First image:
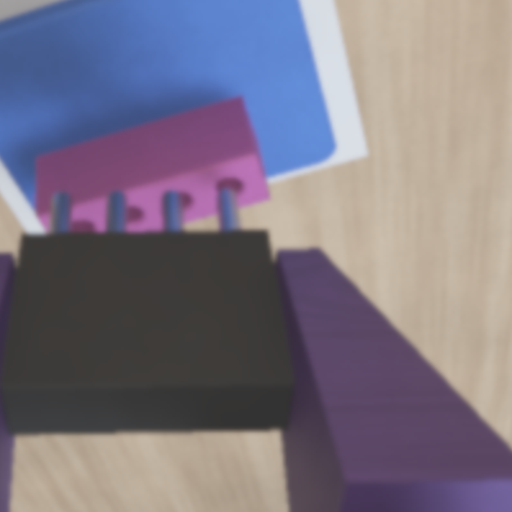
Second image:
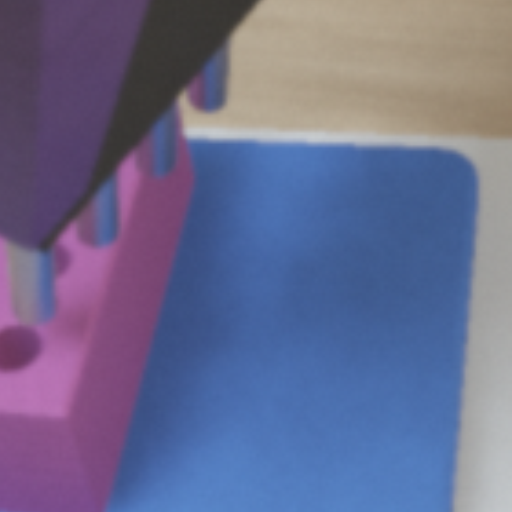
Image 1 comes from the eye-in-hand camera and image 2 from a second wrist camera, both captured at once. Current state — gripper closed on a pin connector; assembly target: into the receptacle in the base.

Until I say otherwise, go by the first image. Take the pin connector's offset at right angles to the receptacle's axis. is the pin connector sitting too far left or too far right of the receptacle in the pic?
too far left

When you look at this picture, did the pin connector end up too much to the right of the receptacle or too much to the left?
left

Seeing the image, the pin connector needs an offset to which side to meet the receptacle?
The right

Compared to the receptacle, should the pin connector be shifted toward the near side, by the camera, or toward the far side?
Toward the far side, 6 mm.

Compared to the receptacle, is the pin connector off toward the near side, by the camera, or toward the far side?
Toward the near side, 6 mm.

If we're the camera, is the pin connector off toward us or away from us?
toward us

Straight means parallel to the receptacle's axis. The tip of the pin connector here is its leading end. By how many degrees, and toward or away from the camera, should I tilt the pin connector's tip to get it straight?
9 degrees, toward the camera.

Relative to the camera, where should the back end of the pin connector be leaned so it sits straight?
Away from the camera

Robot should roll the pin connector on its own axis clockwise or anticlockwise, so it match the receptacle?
anticlockwise

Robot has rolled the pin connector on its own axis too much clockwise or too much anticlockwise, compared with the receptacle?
clockwise

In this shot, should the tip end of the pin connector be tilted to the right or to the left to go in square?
It should be tilted to the left.

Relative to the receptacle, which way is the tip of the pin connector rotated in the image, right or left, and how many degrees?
Right, 3 degrees

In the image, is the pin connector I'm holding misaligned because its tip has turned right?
Yes
